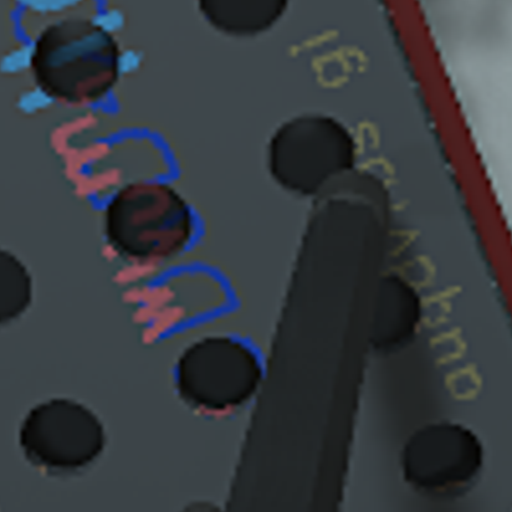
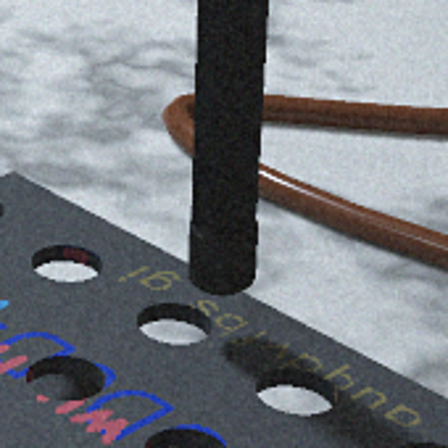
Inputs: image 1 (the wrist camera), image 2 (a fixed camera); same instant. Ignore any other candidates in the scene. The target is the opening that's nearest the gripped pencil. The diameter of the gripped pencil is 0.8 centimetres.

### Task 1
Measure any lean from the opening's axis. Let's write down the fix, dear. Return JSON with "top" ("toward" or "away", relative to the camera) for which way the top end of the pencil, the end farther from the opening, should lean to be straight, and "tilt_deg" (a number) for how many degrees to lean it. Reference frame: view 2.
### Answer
{"top": "away", "tilt_deg": 6}
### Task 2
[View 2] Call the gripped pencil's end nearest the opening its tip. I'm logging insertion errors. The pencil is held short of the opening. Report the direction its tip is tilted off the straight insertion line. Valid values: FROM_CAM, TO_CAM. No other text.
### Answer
FROM_CAM
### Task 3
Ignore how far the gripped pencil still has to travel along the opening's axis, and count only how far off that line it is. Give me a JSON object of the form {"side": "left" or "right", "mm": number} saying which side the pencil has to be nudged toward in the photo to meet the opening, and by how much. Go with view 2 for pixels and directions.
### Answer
{"side": "left", "mm": 5}
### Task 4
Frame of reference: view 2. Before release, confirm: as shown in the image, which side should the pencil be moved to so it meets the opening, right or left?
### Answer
Left
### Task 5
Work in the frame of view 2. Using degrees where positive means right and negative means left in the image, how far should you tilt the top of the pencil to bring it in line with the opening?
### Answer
4°
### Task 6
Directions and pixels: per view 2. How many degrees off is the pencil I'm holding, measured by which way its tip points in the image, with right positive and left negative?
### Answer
4°
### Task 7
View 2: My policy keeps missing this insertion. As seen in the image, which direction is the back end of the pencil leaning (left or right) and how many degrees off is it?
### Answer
Left, 4 degrees
